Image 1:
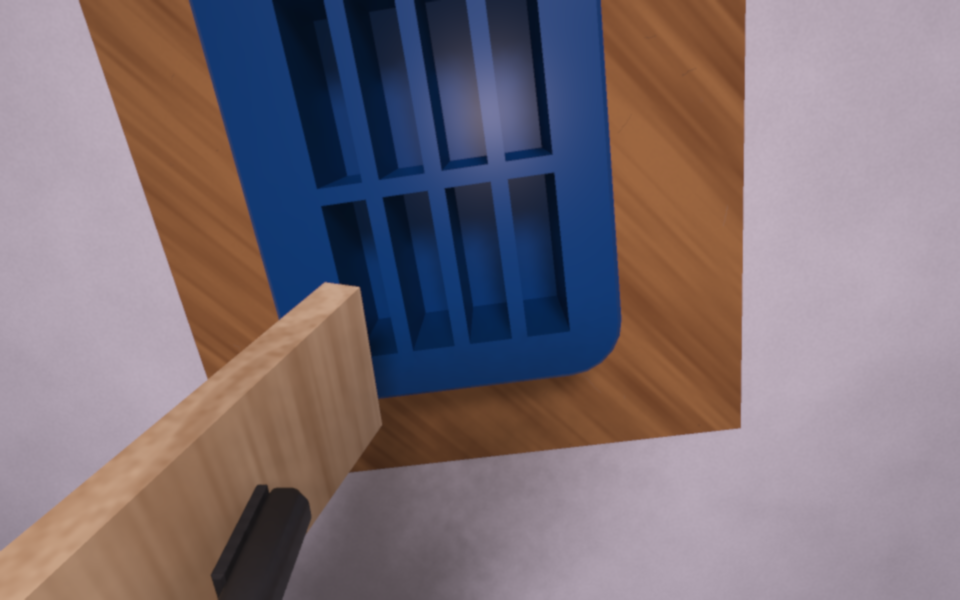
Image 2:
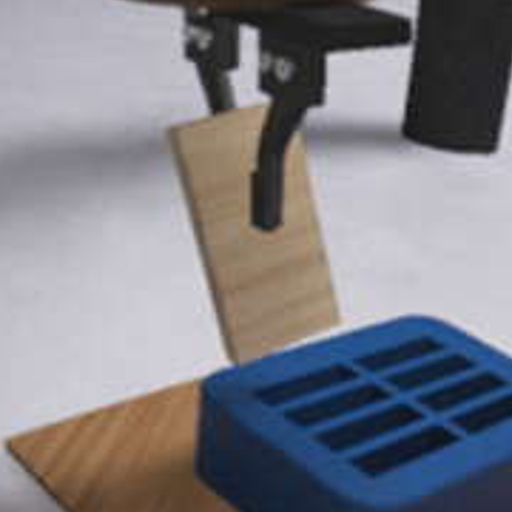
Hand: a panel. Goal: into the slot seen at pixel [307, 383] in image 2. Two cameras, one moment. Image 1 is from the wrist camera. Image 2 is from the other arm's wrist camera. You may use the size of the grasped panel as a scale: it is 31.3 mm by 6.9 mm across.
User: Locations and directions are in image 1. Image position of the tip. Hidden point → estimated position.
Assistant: (355, 357)

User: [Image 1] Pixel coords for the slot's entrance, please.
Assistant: (361, 282)

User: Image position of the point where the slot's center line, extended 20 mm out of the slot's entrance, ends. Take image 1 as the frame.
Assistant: (335, 316)

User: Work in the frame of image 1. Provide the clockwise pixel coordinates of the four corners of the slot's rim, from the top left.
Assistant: (320, 206), (365, 199), (398, 353), (357, 358)

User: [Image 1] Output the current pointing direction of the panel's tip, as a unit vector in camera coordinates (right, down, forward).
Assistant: [0.32, -0.48, 0.82]

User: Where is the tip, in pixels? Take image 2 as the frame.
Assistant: (285, 342)

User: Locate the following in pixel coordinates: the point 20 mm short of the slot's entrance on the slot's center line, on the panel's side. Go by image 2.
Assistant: (316, 317)

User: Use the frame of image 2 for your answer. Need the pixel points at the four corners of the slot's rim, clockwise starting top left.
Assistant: (248, 392), (341, 362), (363, 376), (270, 407)

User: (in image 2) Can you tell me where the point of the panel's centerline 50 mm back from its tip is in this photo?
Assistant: (239, 152)

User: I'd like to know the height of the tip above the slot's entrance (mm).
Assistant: 15 mm

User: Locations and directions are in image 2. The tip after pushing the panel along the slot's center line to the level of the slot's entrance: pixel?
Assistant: (279, 393)

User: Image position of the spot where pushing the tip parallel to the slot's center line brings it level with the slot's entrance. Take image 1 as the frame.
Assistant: (372, 327)

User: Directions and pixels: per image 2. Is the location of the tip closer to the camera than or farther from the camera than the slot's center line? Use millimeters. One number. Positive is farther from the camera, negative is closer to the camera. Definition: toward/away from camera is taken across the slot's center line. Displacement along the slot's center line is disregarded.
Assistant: -7

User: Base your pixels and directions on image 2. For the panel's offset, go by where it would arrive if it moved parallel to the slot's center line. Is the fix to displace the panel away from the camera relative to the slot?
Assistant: Yes

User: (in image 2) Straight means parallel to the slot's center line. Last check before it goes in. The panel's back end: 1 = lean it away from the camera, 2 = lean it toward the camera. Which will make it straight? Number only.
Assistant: 2

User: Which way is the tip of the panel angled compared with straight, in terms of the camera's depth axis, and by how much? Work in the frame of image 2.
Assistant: Toward the camera, 8°

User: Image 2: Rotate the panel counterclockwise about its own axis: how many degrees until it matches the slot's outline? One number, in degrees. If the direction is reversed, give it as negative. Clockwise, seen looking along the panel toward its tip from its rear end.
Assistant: +8

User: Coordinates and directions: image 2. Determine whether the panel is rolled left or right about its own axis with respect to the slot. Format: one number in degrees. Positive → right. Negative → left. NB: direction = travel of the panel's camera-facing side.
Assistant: -8

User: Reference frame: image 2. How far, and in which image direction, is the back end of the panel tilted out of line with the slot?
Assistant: 19° to the left

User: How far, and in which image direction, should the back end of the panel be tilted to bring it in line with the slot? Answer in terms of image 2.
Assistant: 19° to the right

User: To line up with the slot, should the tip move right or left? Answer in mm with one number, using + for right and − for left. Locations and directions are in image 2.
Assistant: +7

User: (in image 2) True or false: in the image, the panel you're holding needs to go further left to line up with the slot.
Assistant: False

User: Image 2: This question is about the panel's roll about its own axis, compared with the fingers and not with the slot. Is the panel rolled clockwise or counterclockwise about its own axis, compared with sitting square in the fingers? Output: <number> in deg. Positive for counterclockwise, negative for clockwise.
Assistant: +2

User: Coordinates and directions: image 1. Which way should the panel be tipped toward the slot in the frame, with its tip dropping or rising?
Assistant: dropping

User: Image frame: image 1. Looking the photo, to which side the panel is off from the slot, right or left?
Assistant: Right

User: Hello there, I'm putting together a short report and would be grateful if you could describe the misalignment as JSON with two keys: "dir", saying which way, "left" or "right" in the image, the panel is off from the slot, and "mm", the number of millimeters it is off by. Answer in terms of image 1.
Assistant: {"dir": "right", "mm": 2}
